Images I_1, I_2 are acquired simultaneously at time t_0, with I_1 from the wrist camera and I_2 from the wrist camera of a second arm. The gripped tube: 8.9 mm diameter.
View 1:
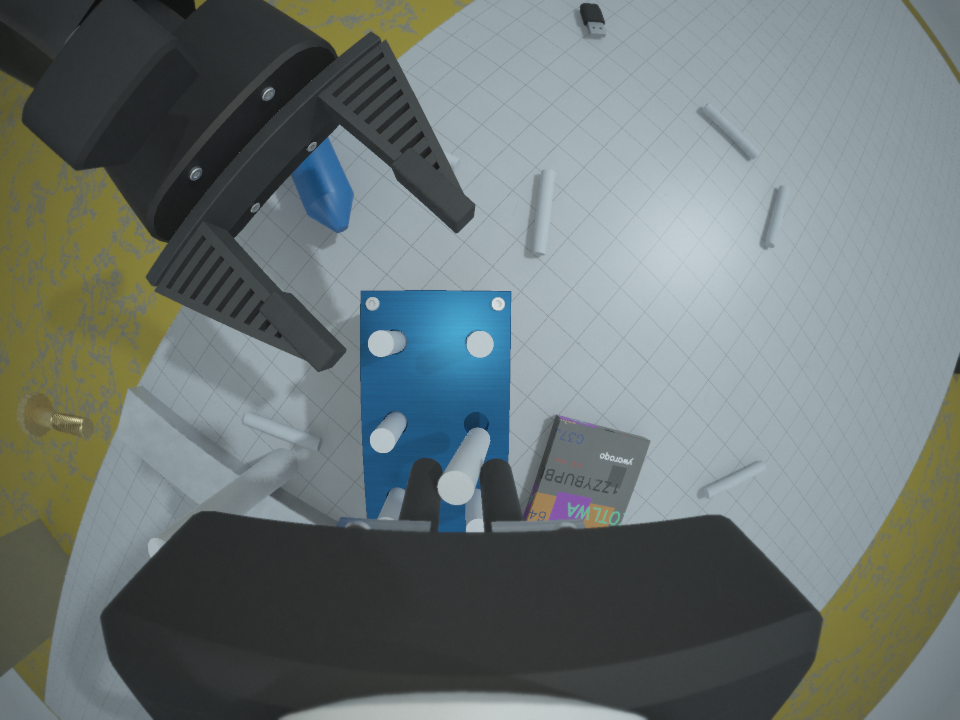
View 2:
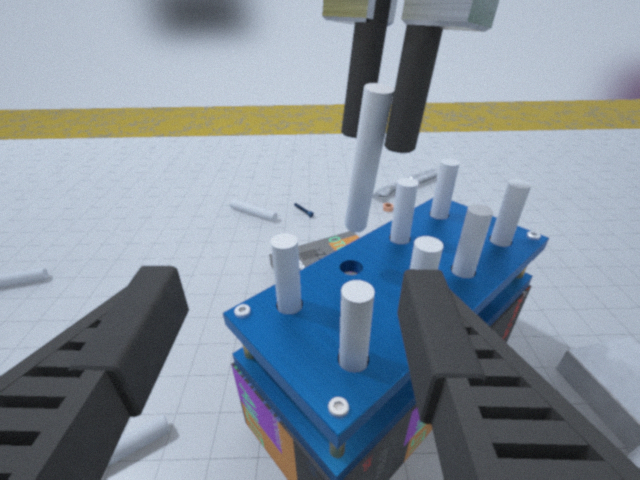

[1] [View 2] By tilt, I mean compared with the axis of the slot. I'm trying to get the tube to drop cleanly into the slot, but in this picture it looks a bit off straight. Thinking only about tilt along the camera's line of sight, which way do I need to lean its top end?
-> Away from the camera
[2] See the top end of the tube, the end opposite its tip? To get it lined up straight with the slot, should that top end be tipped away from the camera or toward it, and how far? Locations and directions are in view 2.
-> Away from the camera, 6 degrees.
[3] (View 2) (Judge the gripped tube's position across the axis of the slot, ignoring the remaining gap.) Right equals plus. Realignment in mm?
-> -1 mm
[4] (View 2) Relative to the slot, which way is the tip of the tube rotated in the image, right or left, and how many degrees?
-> Left, 5 degrees
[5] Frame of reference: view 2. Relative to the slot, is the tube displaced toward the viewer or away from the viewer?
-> Away from the viewer
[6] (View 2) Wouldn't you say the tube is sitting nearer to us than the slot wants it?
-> No
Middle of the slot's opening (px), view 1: (476, 424)
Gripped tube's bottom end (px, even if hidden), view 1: (478, 439)
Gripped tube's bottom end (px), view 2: (355, 226)
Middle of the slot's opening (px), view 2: (351, 267)
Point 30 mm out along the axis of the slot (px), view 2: (354, 205)
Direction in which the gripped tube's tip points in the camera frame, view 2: [-0.07, 0.74, 0.67]
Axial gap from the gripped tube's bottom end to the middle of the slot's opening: 20 mm
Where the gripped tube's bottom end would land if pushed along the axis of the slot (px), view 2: (353, 266)
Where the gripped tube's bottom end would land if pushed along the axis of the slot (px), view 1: (476, 426)
